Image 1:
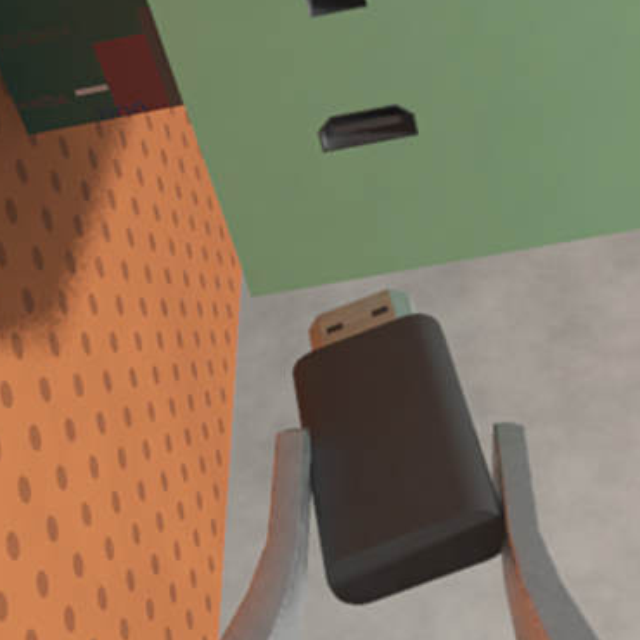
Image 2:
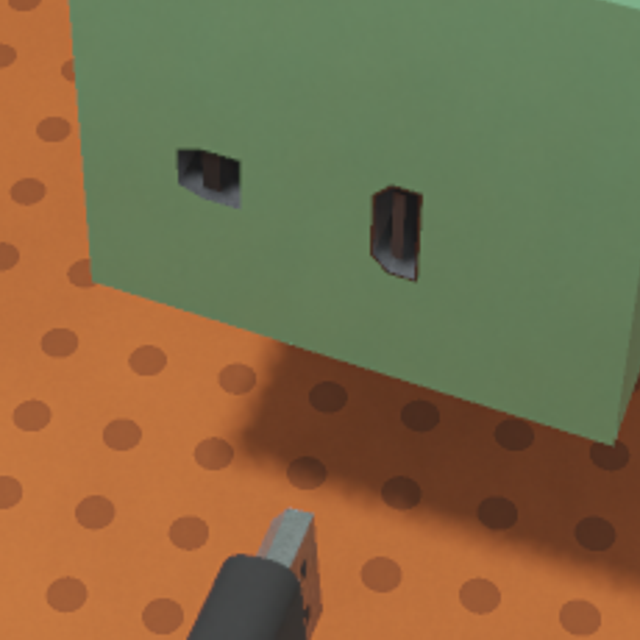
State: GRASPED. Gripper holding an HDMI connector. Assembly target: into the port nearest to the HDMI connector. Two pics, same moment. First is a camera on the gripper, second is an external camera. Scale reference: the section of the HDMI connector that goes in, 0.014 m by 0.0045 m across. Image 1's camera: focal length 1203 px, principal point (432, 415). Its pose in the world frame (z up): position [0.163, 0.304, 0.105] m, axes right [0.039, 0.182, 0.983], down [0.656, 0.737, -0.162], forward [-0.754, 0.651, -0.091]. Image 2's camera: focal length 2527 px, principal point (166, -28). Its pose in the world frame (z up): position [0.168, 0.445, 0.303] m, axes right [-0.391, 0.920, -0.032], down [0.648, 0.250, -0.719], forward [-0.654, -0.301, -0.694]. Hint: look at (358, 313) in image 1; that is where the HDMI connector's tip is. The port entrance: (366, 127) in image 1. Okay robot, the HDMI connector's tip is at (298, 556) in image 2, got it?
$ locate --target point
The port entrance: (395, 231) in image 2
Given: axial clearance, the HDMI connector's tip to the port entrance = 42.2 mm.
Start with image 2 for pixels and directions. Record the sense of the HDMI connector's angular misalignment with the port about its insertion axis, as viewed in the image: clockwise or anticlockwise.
anticlockwise
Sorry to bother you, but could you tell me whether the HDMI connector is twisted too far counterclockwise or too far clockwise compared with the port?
Counterclockwise
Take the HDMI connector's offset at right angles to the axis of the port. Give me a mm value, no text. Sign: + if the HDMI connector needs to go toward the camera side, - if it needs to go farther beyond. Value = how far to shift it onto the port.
1
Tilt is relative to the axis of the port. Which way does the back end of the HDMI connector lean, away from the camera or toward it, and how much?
Toward the camera, 9 degrees.
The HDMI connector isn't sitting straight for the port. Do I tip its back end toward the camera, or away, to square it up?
Away
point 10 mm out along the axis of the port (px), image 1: (366, 159)
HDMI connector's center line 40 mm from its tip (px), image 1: (411, 532)
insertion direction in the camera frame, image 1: [-0.04, -0.66, 0.75]
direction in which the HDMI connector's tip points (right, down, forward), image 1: [-0.19, -0.65, 0.74]
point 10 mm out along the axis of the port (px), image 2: (365, 297)
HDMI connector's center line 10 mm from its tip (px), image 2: (265, 630)
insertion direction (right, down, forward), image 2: [0.39, -0.65, 0.65]
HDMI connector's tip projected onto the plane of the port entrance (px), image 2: (432, 254)
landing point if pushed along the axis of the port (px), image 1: (360, 154)
